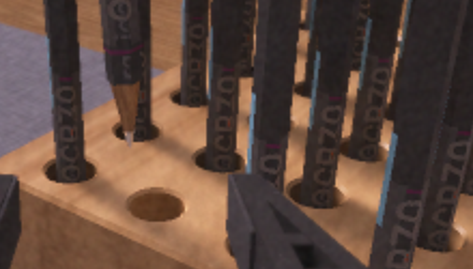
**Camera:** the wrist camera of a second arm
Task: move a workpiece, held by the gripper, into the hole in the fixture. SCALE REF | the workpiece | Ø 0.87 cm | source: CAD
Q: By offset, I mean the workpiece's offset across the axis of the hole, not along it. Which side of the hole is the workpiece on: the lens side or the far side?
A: the lens side
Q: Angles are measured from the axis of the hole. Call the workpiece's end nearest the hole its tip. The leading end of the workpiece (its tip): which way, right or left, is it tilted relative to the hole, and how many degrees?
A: Right, 3°
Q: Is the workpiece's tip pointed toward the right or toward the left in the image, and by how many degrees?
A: Toward the right, 3°
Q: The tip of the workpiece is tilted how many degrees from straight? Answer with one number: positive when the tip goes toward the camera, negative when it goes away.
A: +3°
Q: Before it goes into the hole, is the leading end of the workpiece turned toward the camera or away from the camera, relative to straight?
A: toward
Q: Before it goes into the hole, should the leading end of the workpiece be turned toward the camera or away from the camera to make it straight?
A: away
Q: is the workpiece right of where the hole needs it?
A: no
